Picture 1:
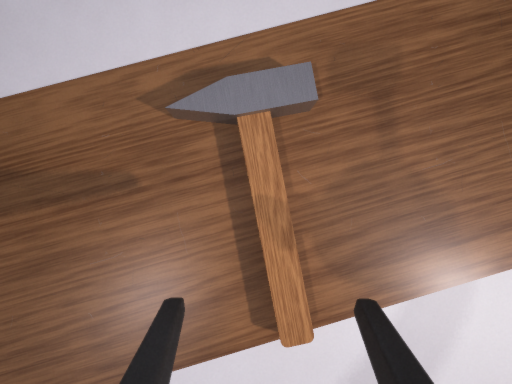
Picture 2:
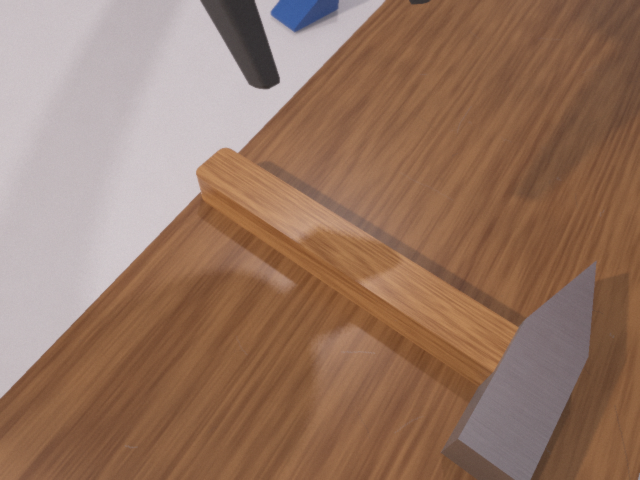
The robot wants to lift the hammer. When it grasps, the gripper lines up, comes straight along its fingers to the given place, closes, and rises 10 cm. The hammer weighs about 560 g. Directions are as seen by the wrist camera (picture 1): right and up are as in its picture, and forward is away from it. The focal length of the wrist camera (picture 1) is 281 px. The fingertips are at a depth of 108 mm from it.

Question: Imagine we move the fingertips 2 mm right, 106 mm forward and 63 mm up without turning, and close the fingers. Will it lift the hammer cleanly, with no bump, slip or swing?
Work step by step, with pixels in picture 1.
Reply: Open fingertips: (222, 166) and (308, 167)
Their height above the table: 12 mm
Way in: clear.
The fingers overlap it by 13 mm from their tips.
Width at the pads: 27 mm
Once gripped, the pads press on it about 15° from head-on.
Weight: about 560 g
Center of mass: (256, 110)
That's more twist than the pads can resist.
Answer: No
